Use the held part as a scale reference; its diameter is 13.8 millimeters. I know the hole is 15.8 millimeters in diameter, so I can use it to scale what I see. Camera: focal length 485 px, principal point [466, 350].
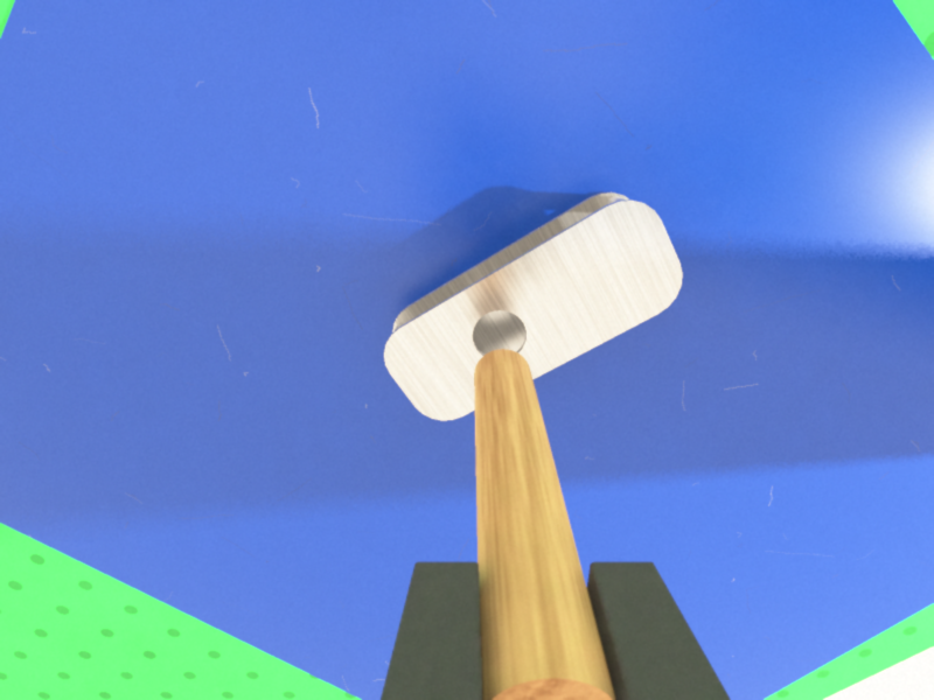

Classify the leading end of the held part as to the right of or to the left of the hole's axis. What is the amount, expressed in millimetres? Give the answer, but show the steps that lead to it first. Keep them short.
Tip at [502, 374], hole at [499, 336]
Gap along the axis ≈ 24.6 mm
Pushed straight in, it lands at [496, 336]
Its miss has a component of 2.7 px to the left
Scale that way ≈ 3.45 px/mm
Offset = 2.7 / 3.45 = 0.8 mm
Answer: left, 0.8 mm
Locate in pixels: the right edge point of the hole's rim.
[526, 332]
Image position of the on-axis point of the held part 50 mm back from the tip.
[522, 525]
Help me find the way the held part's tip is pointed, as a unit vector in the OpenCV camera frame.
[0.00, -0.41, 0.91]
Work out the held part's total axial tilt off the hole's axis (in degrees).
0 deg
